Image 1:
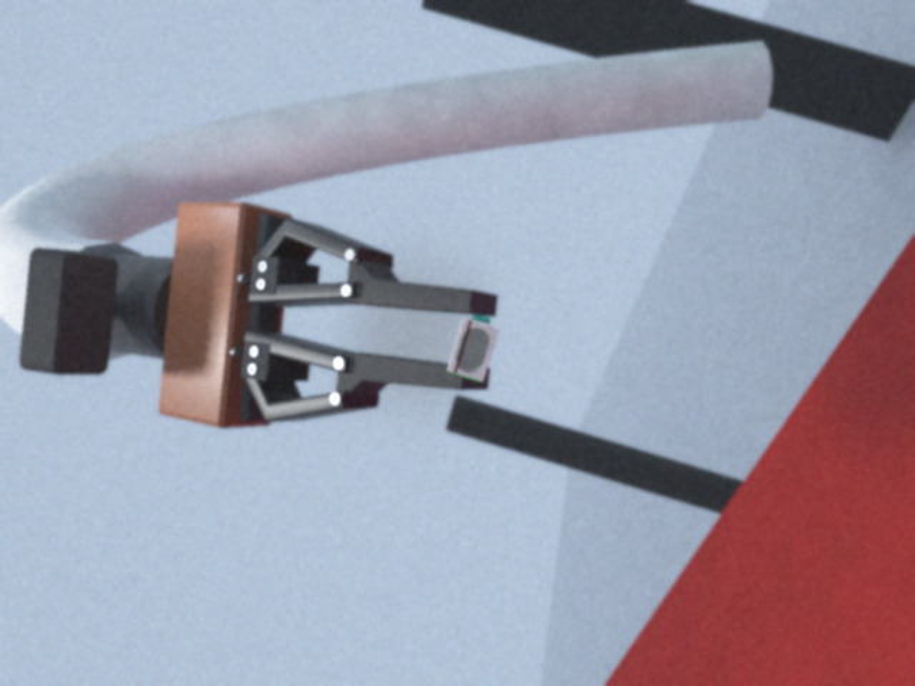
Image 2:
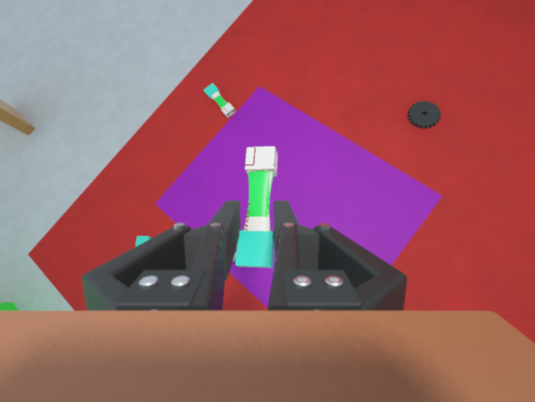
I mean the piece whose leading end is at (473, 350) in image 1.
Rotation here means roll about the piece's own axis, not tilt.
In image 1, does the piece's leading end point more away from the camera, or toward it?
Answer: toward
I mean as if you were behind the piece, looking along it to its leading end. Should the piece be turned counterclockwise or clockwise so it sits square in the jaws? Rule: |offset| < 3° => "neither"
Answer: clockwise
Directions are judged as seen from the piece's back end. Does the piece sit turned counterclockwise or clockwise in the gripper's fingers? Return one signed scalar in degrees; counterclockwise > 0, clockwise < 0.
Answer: 11
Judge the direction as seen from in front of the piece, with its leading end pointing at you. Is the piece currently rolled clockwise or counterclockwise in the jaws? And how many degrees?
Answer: clockwise, 11°
